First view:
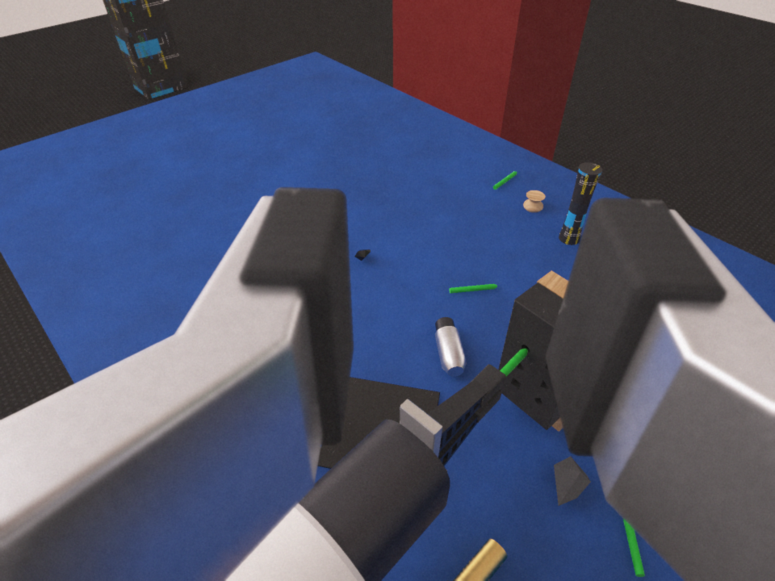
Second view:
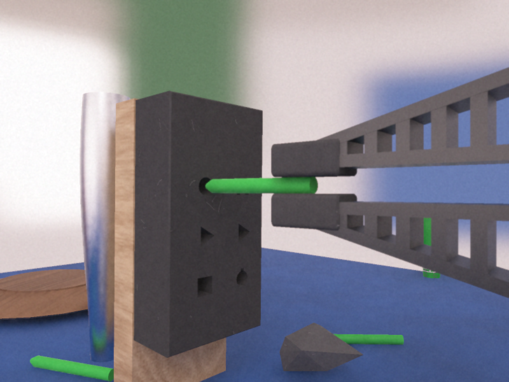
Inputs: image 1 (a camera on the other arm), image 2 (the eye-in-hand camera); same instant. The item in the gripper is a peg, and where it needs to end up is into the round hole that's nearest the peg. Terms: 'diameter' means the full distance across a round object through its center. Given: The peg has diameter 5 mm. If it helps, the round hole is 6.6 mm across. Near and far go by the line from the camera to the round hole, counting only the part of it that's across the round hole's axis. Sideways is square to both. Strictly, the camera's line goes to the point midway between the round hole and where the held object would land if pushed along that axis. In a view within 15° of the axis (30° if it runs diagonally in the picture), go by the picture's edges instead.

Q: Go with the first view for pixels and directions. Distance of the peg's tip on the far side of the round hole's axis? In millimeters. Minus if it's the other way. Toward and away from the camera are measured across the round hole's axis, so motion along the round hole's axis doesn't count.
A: 0
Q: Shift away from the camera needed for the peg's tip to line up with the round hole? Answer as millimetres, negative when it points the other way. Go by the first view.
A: 0
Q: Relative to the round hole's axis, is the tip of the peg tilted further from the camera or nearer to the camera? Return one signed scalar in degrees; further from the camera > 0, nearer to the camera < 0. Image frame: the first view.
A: 3
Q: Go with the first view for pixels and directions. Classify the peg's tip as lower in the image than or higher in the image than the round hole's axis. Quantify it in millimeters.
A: 1 mm lower
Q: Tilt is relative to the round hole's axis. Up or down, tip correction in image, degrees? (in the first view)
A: Down 5°
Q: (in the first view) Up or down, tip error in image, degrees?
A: Up 5°
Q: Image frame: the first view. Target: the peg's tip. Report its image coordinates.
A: (526, 350)
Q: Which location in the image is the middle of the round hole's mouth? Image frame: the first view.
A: (525, 349)
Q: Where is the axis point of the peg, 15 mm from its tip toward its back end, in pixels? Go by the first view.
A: (512, 364)
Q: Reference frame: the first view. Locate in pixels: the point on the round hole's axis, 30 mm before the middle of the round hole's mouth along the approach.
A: (493, 375)
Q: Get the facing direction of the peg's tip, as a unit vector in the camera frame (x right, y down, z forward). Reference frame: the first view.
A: [0.69, -0.50, 0.52]
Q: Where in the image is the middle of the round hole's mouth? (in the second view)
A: (205, 186)
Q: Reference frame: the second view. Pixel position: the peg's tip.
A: (207, 186)
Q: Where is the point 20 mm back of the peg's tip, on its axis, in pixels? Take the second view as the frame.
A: (249, 185)
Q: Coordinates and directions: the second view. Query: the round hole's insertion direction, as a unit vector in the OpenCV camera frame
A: [-0.72, -0.01, 0.70]
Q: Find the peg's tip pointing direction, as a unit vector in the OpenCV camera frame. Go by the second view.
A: [-0.78, 0.00, 0.62]
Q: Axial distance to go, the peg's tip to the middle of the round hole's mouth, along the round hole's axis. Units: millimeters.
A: 0 mm
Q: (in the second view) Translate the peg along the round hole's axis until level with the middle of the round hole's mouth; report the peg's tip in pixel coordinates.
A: (207, 186)
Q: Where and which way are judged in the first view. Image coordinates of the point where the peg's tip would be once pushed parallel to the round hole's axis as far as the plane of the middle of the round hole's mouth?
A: (526, 349)
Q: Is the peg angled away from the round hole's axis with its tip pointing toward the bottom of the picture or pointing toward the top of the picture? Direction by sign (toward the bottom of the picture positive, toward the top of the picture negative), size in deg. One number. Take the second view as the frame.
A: 1
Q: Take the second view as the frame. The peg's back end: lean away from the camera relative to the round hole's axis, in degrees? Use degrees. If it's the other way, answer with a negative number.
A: 6
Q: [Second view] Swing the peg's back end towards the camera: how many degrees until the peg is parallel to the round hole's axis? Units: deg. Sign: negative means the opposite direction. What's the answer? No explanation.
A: 6
